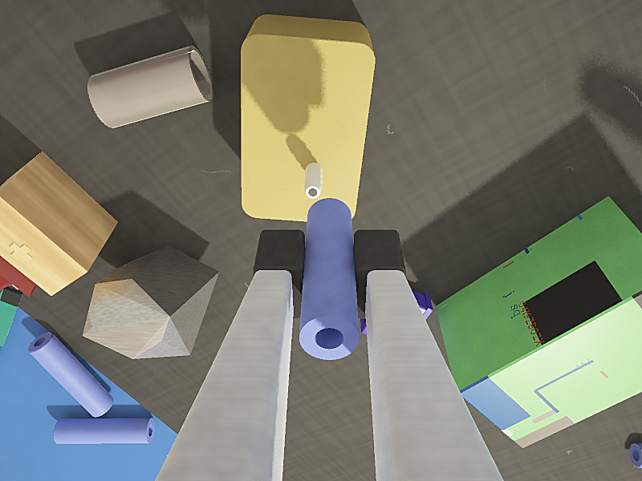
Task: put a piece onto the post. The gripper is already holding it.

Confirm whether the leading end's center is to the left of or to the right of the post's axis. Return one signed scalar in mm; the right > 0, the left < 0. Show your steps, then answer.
Leading end at (329, 216), post at (312, 192)
Gap along the axis ≈ 10.7 mm
Pushed straight on, it lands at (329, 194)
Its miss has a component of 16.6 px to the right
Scale that way ≈ 3.9 px/mm
Offset = 16.6 / 3.9 = 4.3 mm
Answer: 4.3
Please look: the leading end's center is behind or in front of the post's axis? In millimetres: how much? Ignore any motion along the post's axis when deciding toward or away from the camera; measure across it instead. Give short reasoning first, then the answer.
Leading end at (329, 216), post at (312, 192)
Gap along the axis ≈ 10.7 mm
Pushed straight on, it lands at (329, 194)
Its miss has a component of 2.0 px away from the viewer
Scale that way ≈ 3.42 px/mm
Offset = 2.0 / 3.42 = 0.6 mm
Answer: Behind, 0.6 mm
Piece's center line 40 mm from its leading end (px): (329, 333)
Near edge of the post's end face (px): (312, 186)
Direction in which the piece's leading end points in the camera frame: [0.01, -0.56, 0.83]
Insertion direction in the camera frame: [0.01, -0.56, 0.83]
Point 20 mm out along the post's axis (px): (310, 235)
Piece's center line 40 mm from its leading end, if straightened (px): (329, 332)
